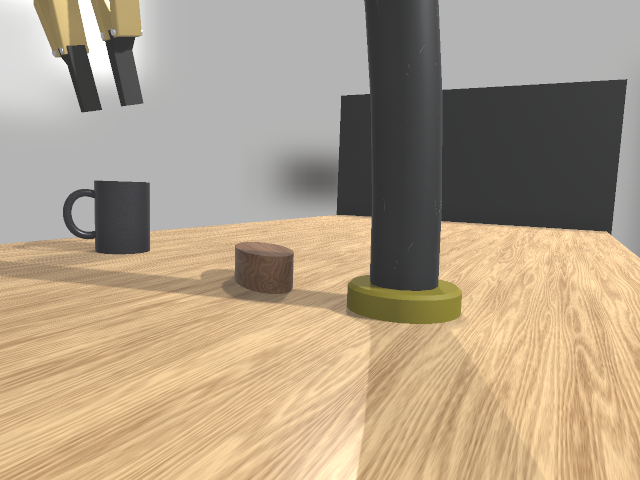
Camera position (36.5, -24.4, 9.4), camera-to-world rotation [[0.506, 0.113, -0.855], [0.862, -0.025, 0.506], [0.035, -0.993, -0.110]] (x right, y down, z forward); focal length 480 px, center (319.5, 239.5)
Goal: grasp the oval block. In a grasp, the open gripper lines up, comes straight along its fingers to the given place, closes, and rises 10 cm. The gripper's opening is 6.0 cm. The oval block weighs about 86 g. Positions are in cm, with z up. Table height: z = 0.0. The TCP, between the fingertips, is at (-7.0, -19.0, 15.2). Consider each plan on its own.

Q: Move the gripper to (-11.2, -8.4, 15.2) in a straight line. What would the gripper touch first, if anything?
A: Nothing

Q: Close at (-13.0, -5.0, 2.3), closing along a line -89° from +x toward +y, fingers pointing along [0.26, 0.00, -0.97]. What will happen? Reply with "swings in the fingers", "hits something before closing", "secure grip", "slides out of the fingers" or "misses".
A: misses

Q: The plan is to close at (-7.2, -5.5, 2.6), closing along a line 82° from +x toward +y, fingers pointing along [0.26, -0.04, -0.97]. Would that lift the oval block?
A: Yes

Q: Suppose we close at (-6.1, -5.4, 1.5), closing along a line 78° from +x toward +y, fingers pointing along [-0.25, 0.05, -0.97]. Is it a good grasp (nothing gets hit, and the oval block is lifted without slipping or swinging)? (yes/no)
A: yes

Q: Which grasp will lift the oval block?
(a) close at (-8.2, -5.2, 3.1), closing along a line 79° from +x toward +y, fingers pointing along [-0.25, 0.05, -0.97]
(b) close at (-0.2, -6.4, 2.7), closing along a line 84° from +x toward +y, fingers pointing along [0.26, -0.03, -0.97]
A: (a)

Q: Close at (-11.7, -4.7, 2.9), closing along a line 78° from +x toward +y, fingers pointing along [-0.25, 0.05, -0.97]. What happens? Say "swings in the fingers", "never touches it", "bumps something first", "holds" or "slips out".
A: slips out

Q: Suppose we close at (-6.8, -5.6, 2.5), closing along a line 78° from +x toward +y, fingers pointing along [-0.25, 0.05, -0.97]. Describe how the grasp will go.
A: It's held firmly, and lifts cleanly.

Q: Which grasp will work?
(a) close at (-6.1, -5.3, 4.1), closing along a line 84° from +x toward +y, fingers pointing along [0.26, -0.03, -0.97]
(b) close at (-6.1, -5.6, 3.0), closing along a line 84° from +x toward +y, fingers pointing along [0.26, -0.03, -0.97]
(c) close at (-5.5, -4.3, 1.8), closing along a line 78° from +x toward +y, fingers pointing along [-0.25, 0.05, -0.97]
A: (b)

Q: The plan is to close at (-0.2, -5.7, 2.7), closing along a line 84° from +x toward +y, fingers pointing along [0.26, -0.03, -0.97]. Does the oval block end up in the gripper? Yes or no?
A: No

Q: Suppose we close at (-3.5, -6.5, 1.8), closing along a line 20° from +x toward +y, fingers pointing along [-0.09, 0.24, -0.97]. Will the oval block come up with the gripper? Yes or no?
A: No
